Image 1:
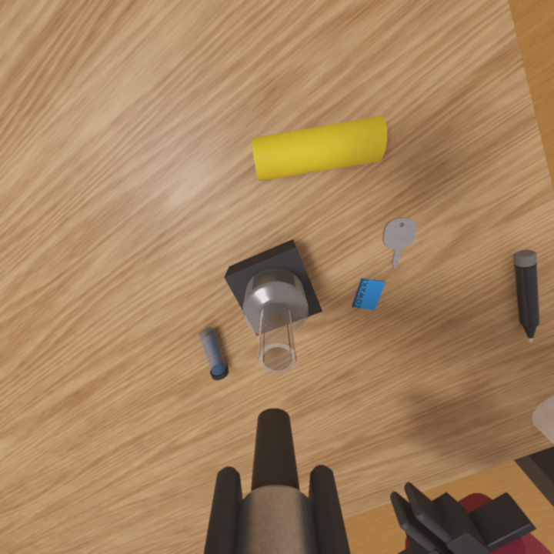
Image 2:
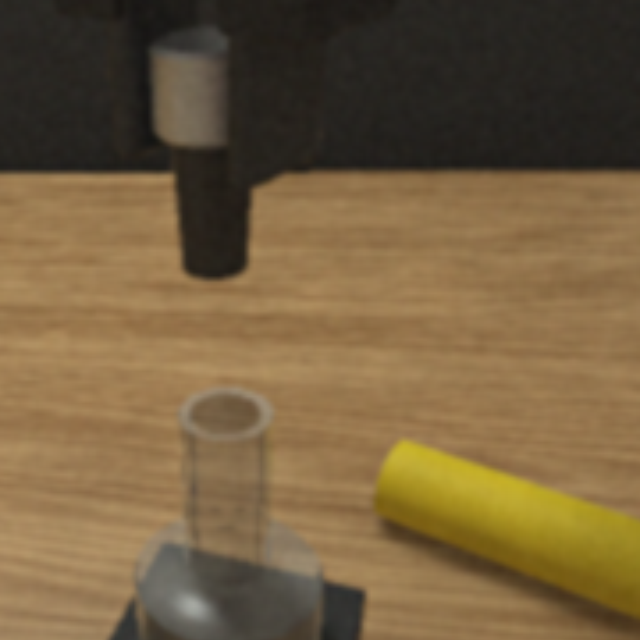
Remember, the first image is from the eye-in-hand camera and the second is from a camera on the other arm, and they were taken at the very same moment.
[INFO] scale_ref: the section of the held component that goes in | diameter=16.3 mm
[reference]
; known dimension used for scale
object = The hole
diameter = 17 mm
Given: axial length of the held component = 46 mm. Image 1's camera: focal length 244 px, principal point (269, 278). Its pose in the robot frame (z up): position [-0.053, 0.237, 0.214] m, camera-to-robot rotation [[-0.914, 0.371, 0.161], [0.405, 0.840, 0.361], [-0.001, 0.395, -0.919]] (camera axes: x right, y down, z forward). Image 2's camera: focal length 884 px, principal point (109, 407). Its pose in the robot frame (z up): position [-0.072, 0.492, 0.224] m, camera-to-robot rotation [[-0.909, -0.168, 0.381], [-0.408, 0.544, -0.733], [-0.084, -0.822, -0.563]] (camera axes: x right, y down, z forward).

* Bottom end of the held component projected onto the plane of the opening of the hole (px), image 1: (272, 359)
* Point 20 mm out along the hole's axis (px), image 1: (278, 387)
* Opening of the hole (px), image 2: (225, 413)
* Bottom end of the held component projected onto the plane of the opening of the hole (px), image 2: (217, 409)
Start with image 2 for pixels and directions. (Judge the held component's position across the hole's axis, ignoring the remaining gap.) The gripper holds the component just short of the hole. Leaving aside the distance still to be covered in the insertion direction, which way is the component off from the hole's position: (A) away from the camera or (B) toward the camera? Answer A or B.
A
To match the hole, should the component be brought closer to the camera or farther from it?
Closer
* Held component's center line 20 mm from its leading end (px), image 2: (213, 175)
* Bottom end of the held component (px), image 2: (214, 265)
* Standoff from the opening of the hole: 37.5 mm
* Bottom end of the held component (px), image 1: (273, 419)
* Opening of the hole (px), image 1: (277, 359)
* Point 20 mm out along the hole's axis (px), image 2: (224, 340)
